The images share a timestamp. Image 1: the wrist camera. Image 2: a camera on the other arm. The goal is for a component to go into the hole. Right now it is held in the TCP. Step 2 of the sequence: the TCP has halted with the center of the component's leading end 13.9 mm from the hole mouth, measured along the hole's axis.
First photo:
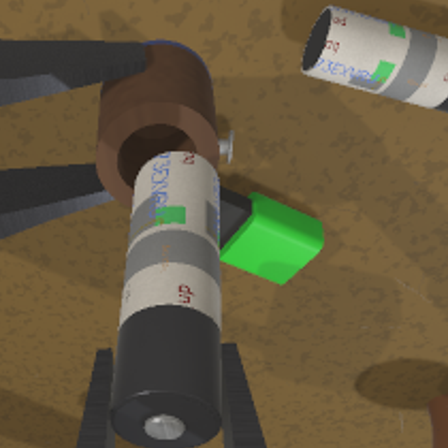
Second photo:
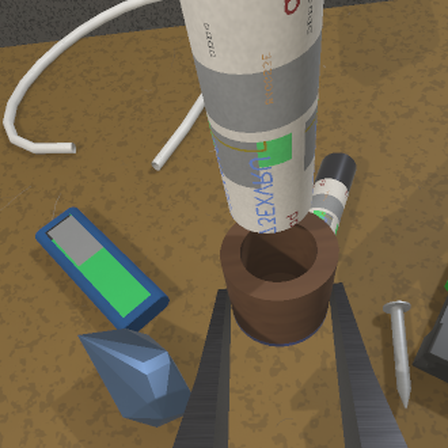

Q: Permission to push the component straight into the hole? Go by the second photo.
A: Not yet. Swing the component's back end 3° away from the camera, pivoting on its leading end. Shift the component 2 mm right and 5 mm towards the camera. Then guide it straight in.
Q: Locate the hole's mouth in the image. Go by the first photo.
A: (156, 161)
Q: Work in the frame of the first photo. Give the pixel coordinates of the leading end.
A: (176, 188)
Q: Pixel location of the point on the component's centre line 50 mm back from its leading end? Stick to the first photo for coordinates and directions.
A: (168, 341)
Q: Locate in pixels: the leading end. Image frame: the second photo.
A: (269, 200)
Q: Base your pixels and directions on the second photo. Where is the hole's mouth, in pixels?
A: (278, 250)
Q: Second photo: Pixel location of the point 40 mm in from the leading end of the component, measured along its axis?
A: (253, 17)
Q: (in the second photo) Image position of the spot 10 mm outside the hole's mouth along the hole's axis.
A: (277, 225)
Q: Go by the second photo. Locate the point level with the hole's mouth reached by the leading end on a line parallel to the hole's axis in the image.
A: (271, 236)
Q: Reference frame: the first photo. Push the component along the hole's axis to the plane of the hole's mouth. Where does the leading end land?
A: (175, 154)
